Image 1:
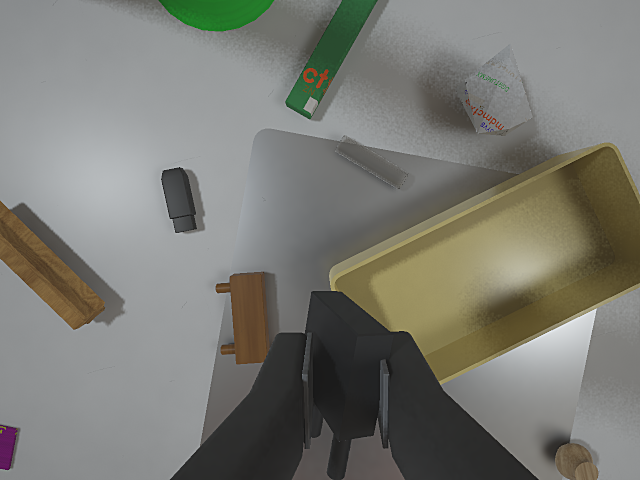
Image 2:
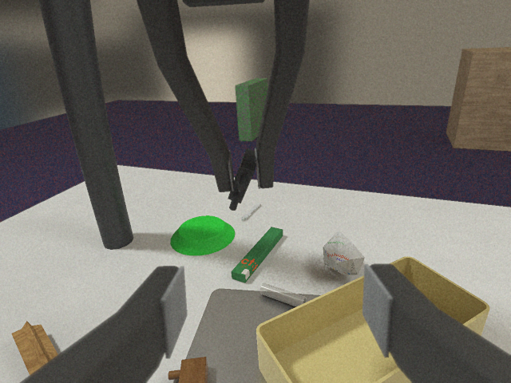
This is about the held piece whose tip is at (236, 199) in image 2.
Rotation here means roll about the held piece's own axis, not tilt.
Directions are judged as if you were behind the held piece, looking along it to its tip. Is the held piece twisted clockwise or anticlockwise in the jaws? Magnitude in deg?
24° anticlockwise
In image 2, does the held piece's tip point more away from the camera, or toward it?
Toward
